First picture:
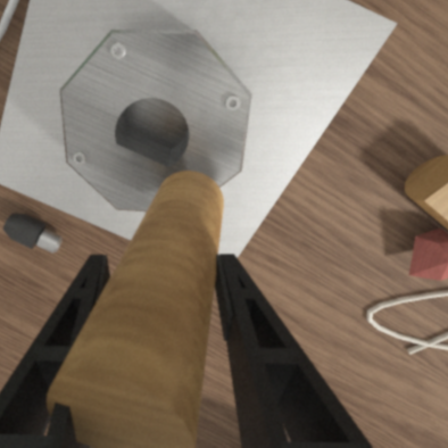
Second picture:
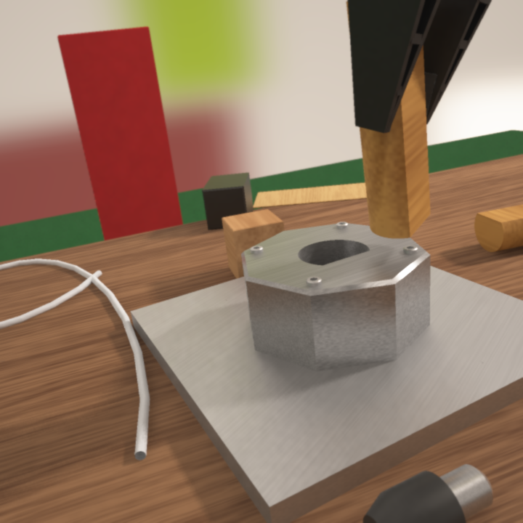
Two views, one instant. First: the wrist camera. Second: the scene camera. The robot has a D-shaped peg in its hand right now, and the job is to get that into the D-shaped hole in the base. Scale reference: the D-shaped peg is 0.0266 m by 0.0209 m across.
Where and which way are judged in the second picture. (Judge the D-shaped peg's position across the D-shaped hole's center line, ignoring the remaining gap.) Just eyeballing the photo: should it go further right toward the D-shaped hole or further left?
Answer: It should go further left.
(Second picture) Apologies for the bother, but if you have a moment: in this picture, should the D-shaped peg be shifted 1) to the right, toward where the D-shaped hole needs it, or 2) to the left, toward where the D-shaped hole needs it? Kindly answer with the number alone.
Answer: 2
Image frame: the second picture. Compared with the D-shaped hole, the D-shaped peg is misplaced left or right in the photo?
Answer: Right
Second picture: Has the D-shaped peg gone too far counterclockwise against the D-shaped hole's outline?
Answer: Yes
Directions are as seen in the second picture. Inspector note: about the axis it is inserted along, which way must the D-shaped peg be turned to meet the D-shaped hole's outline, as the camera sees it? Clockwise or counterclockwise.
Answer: clockwise
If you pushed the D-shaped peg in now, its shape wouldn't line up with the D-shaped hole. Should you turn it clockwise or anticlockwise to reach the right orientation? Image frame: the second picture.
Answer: Turn it clockwise.
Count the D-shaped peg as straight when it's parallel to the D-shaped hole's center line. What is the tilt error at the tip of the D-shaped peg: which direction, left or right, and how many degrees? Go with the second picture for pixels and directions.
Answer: Right, 3°
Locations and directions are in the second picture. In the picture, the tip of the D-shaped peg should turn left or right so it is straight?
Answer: left
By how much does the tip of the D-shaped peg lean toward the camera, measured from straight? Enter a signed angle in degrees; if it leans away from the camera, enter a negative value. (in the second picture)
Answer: -8°
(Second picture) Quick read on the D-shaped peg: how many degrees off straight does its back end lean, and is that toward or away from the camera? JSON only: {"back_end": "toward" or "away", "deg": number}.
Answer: {"back_end": "toward", "deg": 8}
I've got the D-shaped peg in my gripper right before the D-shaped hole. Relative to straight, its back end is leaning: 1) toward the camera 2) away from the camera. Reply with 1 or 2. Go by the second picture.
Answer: 1
